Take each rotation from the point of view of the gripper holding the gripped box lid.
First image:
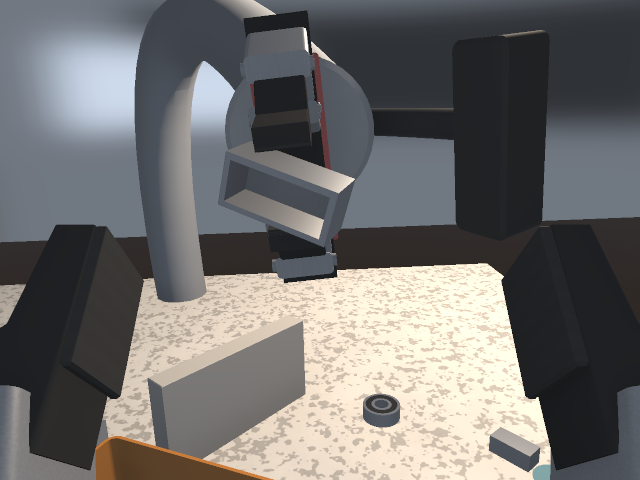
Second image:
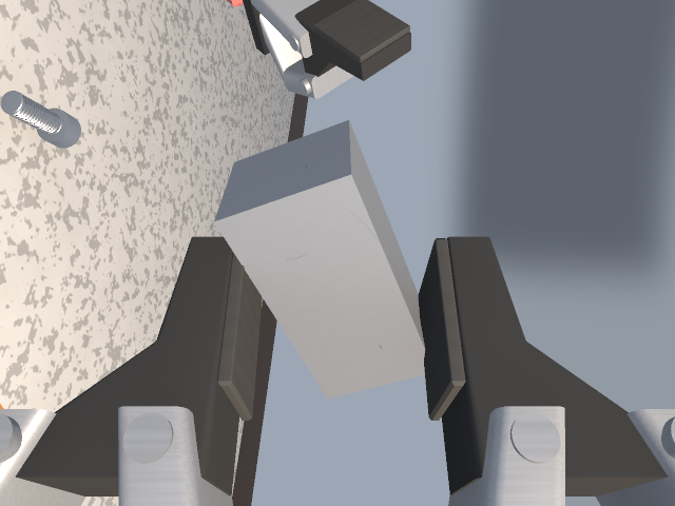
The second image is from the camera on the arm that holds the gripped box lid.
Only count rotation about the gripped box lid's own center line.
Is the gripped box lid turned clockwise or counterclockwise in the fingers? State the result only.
counterclockwise
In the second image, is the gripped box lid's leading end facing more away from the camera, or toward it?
away
